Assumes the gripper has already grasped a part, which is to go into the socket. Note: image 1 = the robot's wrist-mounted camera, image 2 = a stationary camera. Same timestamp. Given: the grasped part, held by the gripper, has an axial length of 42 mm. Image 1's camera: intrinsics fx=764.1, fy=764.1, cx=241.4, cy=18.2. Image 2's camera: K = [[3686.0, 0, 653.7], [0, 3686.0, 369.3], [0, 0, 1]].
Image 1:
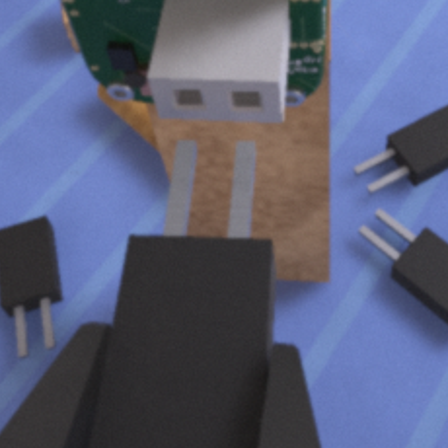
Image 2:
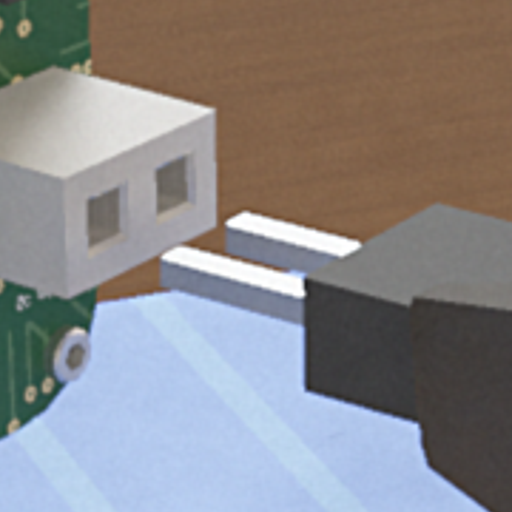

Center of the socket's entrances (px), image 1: (216, 100)
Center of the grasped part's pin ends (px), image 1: (216, 145)
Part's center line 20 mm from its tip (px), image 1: (200, 292)
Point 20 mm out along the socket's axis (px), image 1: (196, 238)
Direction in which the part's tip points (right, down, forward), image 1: [0.08, -0.75, 0.66]
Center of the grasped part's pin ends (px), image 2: (203, 250)
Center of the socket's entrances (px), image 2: (142, 202)
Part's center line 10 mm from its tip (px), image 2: (311, 279)
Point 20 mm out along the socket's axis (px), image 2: (355, 264)
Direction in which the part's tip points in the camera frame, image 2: [-0.86, -0.23, 0.46]
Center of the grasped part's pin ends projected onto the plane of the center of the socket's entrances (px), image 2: (146, 233)
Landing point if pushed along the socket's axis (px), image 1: (221, 111)
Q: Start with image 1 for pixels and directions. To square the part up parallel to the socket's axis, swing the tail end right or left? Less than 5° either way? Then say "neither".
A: neither
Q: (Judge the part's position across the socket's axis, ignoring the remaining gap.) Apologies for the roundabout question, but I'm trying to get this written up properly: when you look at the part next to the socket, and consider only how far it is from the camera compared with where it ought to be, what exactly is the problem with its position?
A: It's too far from the camera
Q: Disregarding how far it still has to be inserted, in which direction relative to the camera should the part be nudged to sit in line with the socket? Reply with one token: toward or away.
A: toward
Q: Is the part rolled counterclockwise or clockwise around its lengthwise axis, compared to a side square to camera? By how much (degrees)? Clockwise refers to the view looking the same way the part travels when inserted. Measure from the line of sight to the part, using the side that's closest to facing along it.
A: 10° counterclockwise
